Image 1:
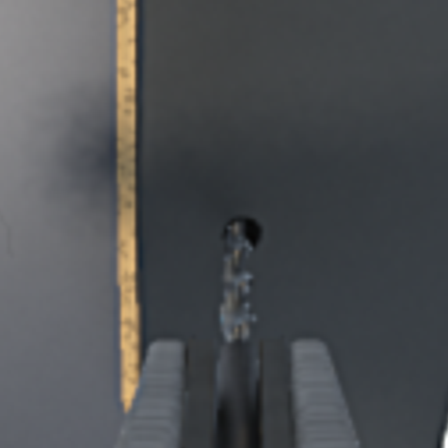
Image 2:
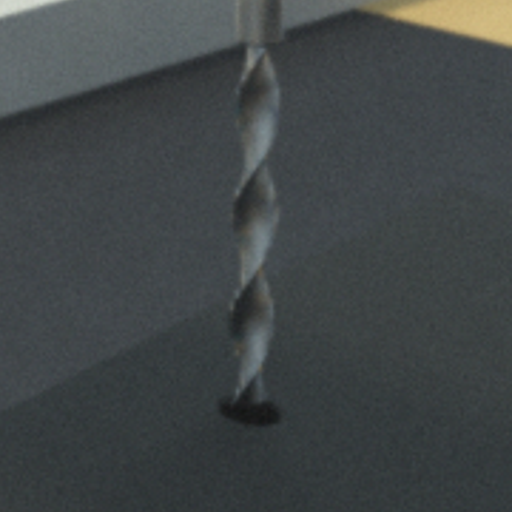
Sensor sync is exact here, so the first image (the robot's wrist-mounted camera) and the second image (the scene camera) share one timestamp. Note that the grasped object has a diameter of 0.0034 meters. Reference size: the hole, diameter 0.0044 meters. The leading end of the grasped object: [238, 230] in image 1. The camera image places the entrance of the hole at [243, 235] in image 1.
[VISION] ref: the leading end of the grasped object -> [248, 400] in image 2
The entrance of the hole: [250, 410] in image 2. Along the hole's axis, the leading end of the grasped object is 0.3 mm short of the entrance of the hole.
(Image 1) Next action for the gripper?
Tilt the grasped object's back end 8° right and 2° to the far side, pivoting on its leading end. Shift the grasped object 0.9 mm to the far side. Then guide it straight in.
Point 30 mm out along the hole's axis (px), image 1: [290, 366]
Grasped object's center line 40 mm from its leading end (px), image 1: [238, 429]
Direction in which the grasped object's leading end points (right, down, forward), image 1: [0.00, -0.19, 0.98]
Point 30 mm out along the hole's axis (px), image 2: [312, 38]
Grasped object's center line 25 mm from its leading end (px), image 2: [257, 83]
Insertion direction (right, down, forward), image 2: [-0.07, 0.92, 0.38]
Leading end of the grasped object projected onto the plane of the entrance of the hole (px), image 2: [248, 403]
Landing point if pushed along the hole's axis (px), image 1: [237, 229]
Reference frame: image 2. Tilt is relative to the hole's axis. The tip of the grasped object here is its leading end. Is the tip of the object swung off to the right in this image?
Yes.
